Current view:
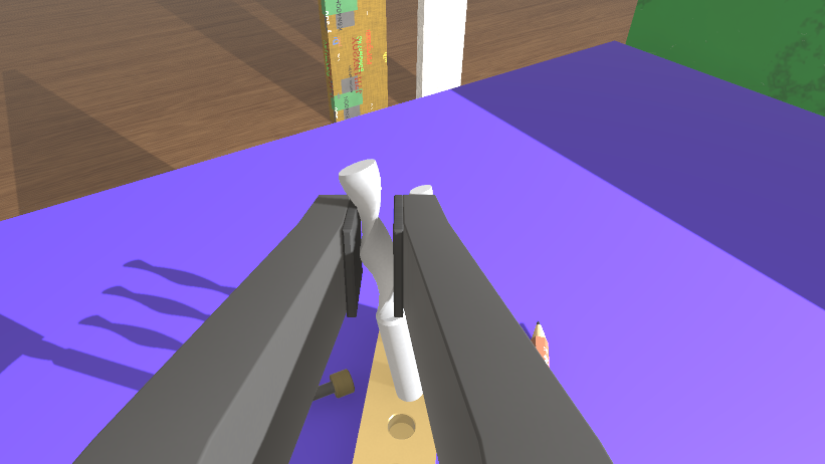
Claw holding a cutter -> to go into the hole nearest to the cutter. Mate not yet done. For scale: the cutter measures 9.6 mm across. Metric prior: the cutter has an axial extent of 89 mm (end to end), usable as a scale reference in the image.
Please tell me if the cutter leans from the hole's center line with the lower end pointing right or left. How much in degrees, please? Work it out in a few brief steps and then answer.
Lower end at (410, 391)
50 mm back along its center line: (385, 287)
If it were straight, that would be at (412, 289)
The difference has a component of 26.6 px left
At about 3.59 px/mm, that's 26.6 / 3.59 = 7.4 mm
Its upper end leans asin(7.4 / 50) = 9° that way, so its lower end points right
Answer: Right, 9 degrees
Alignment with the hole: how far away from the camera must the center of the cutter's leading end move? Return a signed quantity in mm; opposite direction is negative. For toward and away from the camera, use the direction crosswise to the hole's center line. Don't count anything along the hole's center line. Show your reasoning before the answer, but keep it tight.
Lower end at (410, 391), hole at (401, 425)
Gap along the axis ≈ 26.1 mm
Pushed straight in, it lands at (409, 429)
Its miss has a component of 4.1 px toward the camera
Scale that way ≈ 2.44 px/mm
Offset = 4.1 / 2.44 = 1.7 mm
Answer: 1.7
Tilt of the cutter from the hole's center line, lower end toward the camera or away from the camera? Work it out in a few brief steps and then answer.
Lower end at (410, 391)
50 mm back along its center line: (385, 287)
If it were straight, that would be at (412, 289)
The difference has a component of 3.7 px away from the camera
At about 2.59 px/mm, that's 3.7 / 2.59 = 1.4 mm
Its upper end leans asin(1.4 / 50) = 2° that way, so its lower end points toward the camera
Answer: Toward
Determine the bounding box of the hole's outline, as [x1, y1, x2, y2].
[387, 413, 415, 438]
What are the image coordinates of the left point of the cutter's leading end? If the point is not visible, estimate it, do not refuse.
(399, 391)
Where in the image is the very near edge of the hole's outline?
(401, 438)
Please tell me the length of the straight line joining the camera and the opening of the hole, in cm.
20.3 cm
